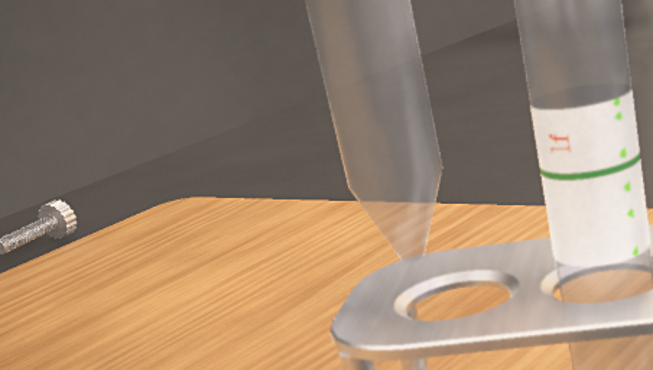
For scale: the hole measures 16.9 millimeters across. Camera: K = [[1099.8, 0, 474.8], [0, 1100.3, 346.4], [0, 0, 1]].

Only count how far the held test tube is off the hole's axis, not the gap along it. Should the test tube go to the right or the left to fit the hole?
It should go to the right.

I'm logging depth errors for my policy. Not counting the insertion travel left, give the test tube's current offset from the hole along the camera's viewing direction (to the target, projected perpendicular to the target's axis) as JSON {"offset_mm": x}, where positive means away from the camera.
{"offset_mm": 1}

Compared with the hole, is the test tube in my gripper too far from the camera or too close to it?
It's too far from the camera.
